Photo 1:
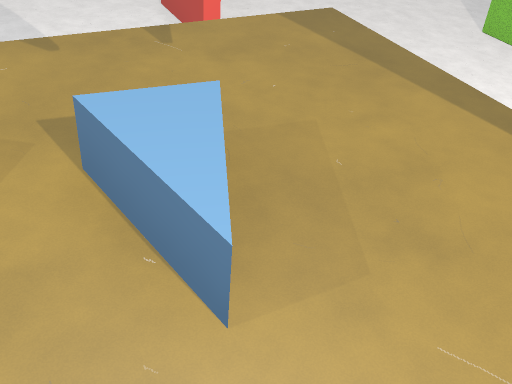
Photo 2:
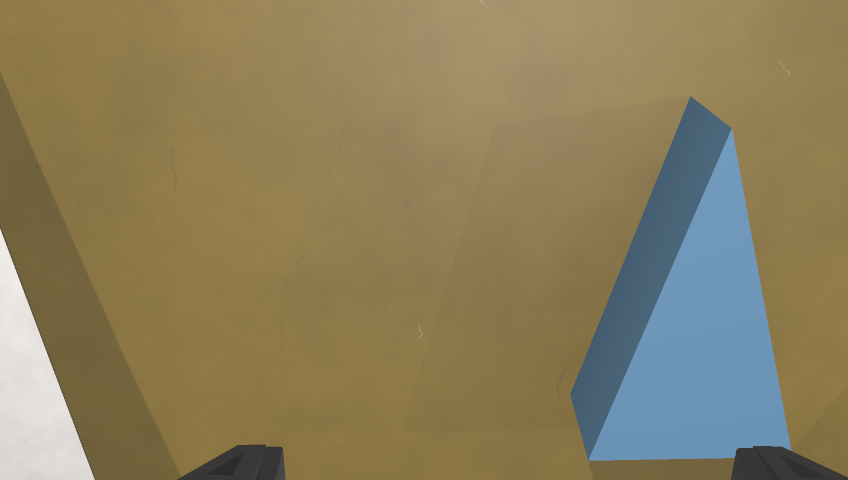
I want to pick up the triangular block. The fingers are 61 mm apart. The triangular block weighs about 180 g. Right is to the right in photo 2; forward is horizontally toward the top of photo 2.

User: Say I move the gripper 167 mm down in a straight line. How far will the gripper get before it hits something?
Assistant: All the way
